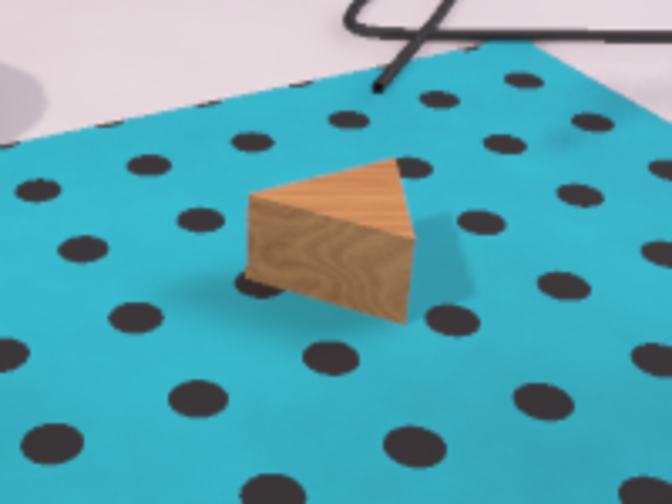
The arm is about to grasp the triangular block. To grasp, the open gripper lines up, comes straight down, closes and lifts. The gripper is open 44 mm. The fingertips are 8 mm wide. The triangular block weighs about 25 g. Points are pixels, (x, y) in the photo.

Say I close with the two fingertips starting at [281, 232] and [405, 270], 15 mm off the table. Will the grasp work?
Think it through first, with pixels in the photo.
Way in: a finger hits the triangular block at [411, 225].
Answer: No.
